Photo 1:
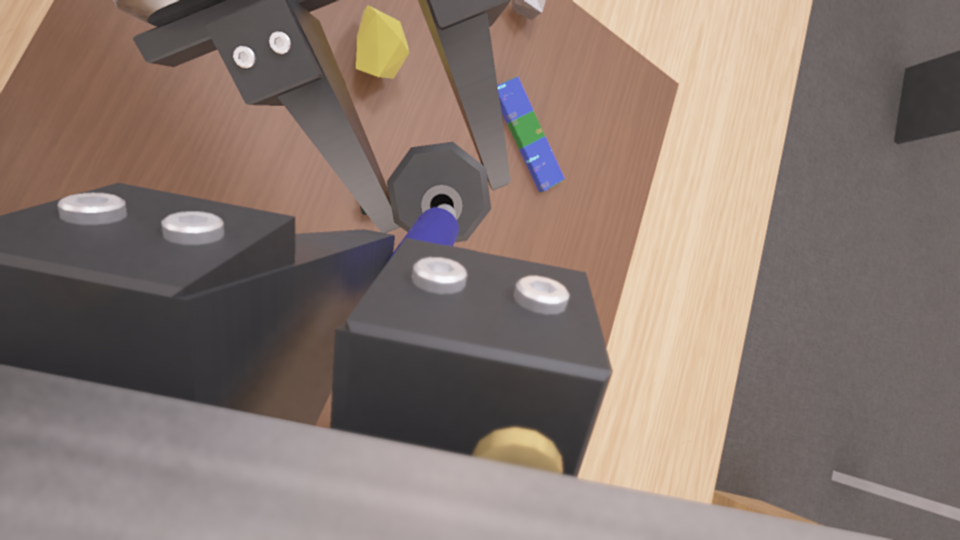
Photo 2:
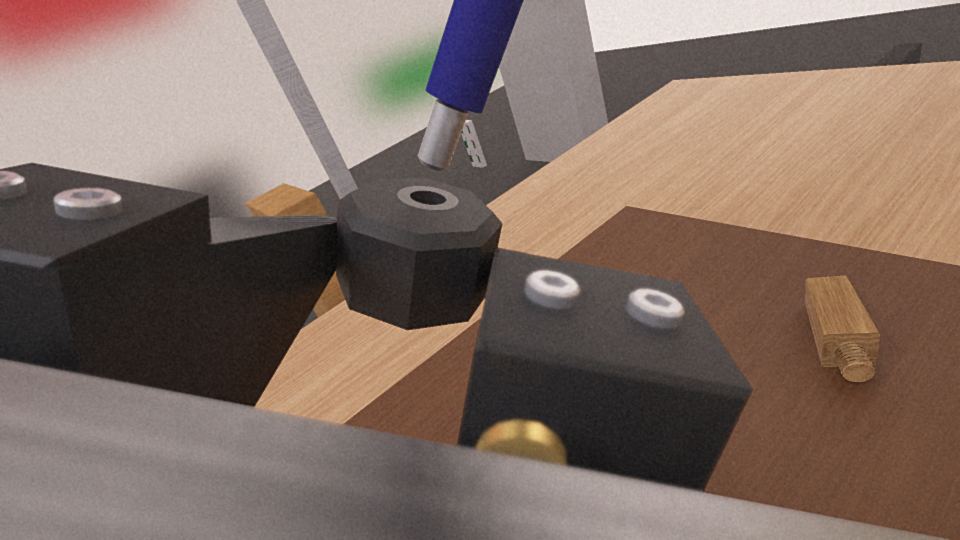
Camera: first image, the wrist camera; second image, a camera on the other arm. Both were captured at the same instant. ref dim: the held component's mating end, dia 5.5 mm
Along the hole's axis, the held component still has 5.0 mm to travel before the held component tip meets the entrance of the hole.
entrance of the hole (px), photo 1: [441, 205]
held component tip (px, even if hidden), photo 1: [445, 214]
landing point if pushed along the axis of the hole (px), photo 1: [445, 212]
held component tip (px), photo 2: [431, 165]

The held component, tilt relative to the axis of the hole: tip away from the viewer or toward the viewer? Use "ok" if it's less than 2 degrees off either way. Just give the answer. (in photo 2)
toward

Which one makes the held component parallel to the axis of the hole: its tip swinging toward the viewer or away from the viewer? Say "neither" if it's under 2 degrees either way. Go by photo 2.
away

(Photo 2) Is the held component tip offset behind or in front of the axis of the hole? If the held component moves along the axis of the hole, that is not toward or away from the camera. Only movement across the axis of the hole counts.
behind

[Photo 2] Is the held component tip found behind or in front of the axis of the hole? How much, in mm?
behind, 1.9 mm

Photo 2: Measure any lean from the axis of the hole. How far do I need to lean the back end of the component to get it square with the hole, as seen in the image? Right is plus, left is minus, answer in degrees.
-12°

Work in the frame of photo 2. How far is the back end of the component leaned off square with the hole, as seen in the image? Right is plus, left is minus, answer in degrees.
12°
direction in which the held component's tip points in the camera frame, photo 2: [-0.36, 0.84, 0.40]
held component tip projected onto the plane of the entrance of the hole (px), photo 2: [428, 193]
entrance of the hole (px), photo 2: [428, 197]

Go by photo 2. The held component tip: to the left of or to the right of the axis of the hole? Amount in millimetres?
0.0 mm

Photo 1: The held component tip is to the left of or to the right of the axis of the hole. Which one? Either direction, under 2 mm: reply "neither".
neither

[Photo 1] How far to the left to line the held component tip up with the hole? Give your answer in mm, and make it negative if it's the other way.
1.0
